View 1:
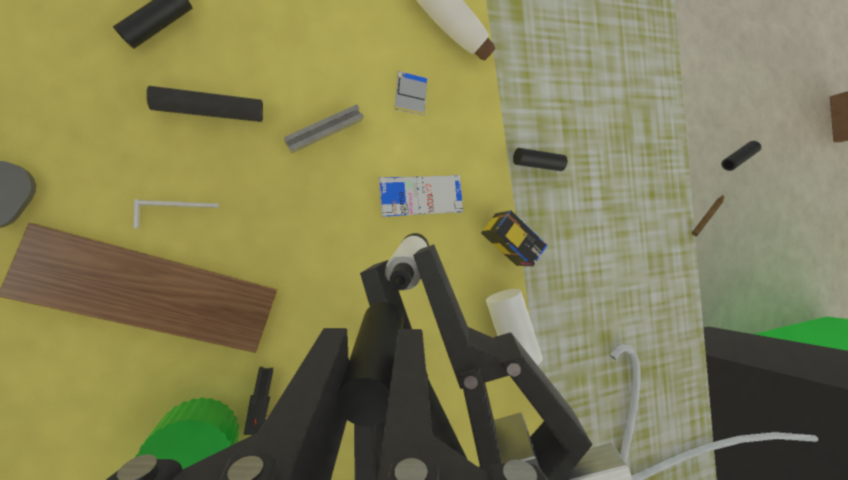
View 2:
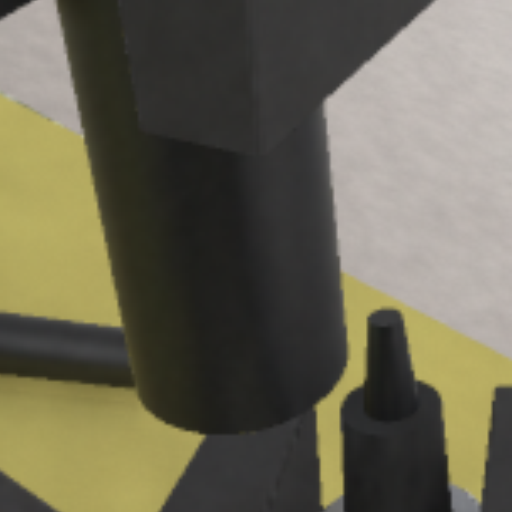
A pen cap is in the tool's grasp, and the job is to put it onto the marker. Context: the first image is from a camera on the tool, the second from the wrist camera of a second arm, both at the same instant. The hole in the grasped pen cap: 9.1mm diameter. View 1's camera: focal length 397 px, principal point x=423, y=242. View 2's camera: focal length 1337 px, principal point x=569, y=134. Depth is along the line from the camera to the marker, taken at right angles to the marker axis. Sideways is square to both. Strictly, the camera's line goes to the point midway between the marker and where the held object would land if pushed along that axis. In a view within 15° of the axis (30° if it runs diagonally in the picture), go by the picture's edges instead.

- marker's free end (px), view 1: x=396, y=286
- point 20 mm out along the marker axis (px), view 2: x=366, y=40

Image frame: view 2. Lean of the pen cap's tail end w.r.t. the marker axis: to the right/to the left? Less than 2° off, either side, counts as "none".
none

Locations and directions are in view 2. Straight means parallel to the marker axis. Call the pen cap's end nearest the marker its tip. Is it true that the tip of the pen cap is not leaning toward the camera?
Yes

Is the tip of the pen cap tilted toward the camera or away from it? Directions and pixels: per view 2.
away
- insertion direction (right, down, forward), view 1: [0.06, -0.16, 0.98]

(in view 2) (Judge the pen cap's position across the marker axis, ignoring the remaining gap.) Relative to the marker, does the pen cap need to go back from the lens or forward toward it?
Back from the lens, 6.9 mm.

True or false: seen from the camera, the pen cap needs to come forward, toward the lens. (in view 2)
False
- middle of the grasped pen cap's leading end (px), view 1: x=383, y=319
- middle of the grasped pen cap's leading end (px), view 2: x=243, y=365
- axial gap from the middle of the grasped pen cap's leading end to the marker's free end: 1.8 mm
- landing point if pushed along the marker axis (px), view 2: x=246, y=389
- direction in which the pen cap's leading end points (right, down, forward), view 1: [0.01, -0.28, 0.96]
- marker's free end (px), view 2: x=385, y=317
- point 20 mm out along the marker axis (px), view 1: x=387, y=306
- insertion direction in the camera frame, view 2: [0.00, 0.92, 0.39]
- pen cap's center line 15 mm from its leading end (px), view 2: x=212, y=159
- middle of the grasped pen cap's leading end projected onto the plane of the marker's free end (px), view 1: x=384, y=317
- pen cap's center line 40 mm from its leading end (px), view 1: x=365, y=401
